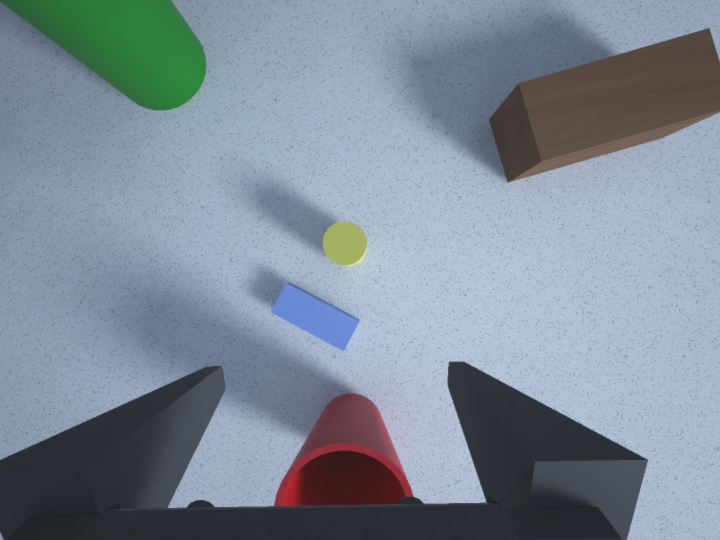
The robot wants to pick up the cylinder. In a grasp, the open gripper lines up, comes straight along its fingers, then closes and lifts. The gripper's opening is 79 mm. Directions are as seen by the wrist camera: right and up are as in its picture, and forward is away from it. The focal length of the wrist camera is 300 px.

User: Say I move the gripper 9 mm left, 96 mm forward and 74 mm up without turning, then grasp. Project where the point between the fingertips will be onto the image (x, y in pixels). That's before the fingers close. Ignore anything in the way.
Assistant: [333, 215]

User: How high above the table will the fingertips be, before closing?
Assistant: 28 mm

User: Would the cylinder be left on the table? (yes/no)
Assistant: yes

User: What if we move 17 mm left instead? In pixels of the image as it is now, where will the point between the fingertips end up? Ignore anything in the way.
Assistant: [288, 375]
